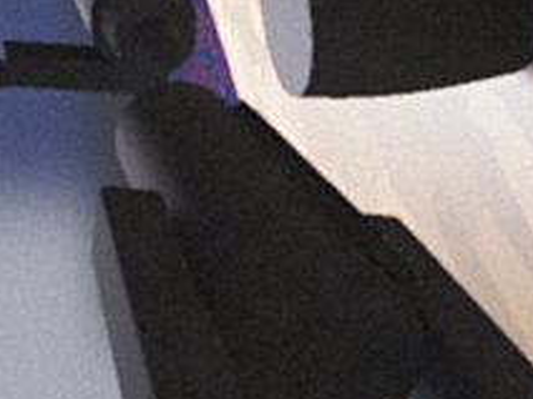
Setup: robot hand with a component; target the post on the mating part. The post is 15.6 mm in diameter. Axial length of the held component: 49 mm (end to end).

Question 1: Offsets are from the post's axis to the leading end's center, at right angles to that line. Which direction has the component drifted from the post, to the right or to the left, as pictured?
It has drifted to the left.
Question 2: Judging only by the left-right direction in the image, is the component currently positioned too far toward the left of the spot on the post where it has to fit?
Yes
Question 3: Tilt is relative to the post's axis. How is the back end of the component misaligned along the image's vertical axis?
Tilted up
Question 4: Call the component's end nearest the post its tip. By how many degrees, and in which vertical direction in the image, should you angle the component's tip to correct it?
2° up
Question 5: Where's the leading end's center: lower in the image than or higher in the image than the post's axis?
lower
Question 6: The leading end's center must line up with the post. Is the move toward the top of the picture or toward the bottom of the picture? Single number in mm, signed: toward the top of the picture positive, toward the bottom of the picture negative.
9.5
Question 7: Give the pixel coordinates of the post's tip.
(164, 49)
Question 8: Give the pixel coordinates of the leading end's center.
(177, 139)
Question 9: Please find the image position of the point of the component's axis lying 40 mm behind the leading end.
(277, 290)
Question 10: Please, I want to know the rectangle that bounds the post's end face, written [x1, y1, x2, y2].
[150, 36, 179, 63]
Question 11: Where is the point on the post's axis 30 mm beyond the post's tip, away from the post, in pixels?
(217, 121)
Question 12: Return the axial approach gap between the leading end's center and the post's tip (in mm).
14.5 mm
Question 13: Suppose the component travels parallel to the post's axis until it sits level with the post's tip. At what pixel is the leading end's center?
(156, 103)
